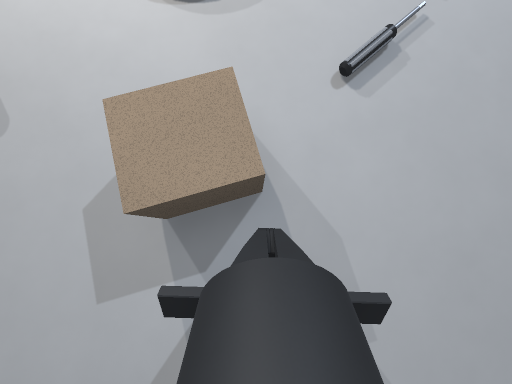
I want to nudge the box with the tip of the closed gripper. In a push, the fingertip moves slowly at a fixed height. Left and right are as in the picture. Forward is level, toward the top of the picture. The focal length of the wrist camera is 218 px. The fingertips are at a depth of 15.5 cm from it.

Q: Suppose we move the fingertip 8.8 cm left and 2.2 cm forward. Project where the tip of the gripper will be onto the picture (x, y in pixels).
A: (147, 203)

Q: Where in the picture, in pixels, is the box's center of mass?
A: (195, 153)

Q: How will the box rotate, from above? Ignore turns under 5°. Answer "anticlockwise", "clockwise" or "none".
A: clockwise

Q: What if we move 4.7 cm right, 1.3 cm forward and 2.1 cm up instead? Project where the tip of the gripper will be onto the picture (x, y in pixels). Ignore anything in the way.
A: (345, 213)

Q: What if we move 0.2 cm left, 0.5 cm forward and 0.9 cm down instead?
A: (265, 226)

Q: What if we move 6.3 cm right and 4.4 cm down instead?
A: (335, 232)

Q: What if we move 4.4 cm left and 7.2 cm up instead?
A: (167, 236)

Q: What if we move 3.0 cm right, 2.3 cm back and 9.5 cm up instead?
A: (404, 326)

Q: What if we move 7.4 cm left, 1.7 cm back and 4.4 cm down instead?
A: (183, 252)

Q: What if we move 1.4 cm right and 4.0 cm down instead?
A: (282, 232)
